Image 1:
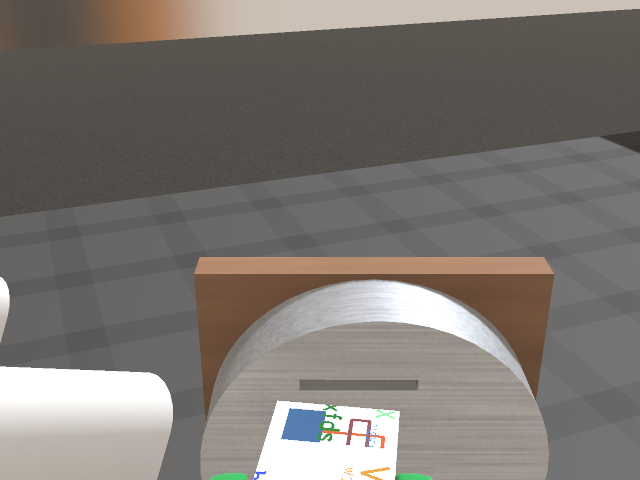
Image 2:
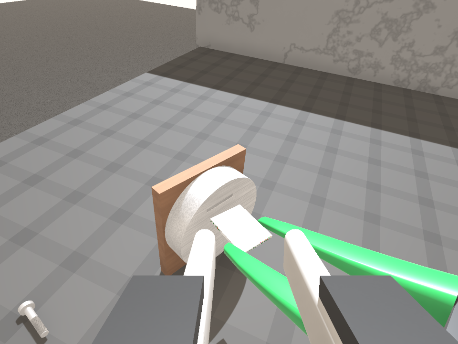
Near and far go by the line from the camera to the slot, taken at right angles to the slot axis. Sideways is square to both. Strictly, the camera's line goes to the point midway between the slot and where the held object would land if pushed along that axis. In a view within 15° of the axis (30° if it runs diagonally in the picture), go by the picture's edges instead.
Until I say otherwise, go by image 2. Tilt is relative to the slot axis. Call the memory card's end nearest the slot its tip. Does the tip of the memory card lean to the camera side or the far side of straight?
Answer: It leans to the far side, by 4.4°.
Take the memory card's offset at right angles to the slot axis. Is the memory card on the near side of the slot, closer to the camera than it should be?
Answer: Yes
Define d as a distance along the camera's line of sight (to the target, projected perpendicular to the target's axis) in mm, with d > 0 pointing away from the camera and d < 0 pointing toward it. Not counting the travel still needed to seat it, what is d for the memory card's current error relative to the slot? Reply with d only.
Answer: -4
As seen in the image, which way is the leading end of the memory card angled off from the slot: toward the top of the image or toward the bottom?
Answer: top
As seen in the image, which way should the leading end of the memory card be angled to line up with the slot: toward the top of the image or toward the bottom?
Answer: bottom
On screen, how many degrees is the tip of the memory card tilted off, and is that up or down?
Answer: 6.4°, up
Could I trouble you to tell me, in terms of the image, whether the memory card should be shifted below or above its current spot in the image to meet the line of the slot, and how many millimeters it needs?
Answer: Above, 3 mm
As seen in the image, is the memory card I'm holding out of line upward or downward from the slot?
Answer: downward
